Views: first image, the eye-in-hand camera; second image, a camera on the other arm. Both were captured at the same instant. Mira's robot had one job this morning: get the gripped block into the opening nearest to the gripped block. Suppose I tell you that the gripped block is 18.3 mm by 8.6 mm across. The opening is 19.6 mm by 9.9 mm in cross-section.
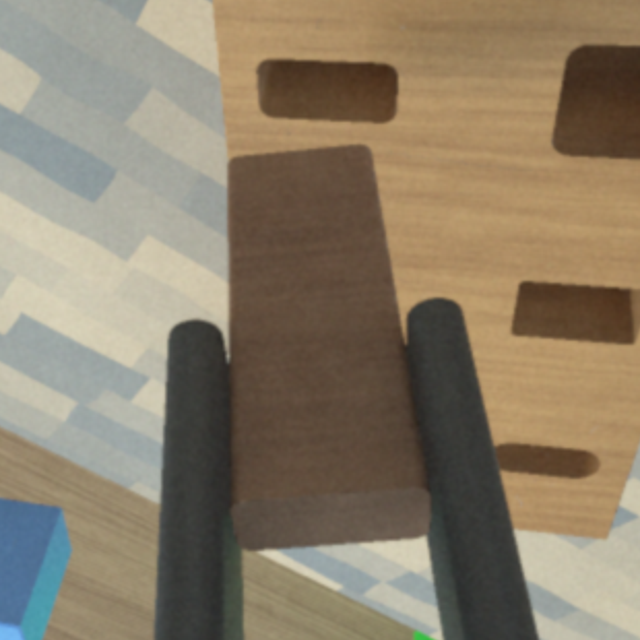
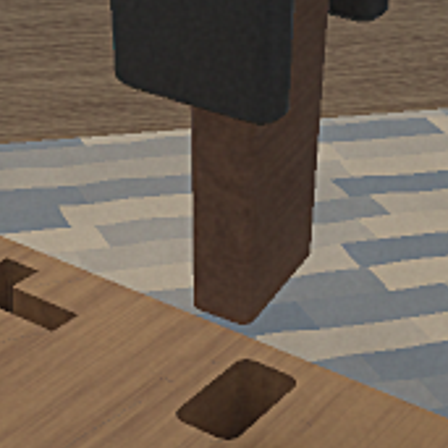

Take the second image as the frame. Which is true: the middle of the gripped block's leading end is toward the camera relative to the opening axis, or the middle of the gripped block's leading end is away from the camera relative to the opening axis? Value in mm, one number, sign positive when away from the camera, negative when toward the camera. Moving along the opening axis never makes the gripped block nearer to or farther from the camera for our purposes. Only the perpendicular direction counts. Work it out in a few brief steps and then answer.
The second image: leading end at (253, 277), opening at (237, 397)
The first image: leading end at (300, 176), opening at (326, 91)
Let g be the gap along the axis, d the offset away from the second image's camera, and s the offset to the right in the second image
s ≈ -0.1 mm
In the second image it looks 15.8 mm out along the axis: 0.83 g + 0.56 d = 15.8
In the first image it looks -1.0 mm across the axis (right is positive): -0.79 d - 0.61 s = -1.0
Solving: g = 18.1 mm, d = 1.3 mm
Final answer: 1.3
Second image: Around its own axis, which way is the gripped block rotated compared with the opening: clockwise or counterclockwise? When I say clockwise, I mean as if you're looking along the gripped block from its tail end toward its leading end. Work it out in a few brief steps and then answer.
Across its leading end, its midline runs from (224, 267) to (282, 287)
Matched to the opening, that would run from (225, 266) to (281, 288)
So it's rolled about 2° counterclockwise
Final answer: Counterclockwise
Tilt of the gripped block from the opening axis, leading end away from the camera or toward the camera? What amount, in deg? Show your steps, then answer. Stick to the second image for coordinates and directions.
If it were straight, the gripped block would be seen about 61° from end-on
It's seen about 51° from end-on
Its tail end leans 61 - 51 = 10° toward the camera, so its leading end points away from the camera
Final answer: Away, 10°
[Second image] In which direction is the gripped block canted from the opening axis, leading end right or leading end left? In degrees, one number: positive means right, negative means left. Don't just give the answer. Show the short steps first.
Leading end at (253, 277)
20 mm back along its center line: (257, 143)
If it were straight, that would be at (273, 130)
The difference has a component of 14.1 px left
At about 8.39 px/mm, that's 14.1 / 8.39 = 1.7 mm
Its tail end leans asin(1.7 / 20) = 5° that way, so its leading end points right
Final answer: 5
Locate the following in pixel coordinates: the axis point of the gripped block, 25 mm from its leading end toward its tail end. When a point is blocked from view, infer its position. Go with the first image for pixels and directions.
(313, 317)
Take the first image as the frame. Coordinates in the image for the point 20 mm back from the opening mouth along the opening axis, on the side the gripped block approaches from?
(307, 182)
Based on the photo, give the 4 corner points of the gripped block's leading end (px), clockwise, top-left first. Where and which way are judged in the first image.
(225, 156), (371, 142), (373, 196), (233, 209)
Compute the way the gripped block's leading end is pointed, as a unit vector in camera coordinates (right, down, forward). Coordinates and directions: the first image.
[-0.02, -0.71, 0.70]
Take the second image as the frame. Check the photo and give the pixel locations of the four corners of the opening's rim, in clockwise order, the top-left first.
(169, 415), (243, 355), (302, 380), (231, 444)
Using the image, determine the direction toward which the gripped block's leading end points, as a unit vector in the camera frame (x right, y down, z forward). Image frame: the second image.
[0.04, 0.66, 0.75]
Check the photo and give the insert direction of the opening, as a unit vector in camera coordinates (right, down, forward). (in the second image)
[-0.07, 0.77, 0.64]
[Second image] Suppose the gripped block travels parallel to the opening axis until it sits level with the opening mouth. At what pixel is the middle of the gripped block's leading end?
(237, 392)
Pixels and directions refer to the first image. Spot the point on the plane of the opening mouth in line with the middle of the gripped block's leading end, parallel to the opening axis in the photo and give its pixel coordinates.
(318, 95)
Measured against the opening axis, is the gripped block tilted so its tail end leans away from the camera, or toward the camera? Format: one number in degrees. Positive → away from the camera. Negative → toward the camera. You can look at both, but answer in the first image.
-2
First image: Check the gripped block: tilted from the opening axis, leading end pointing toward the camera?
No
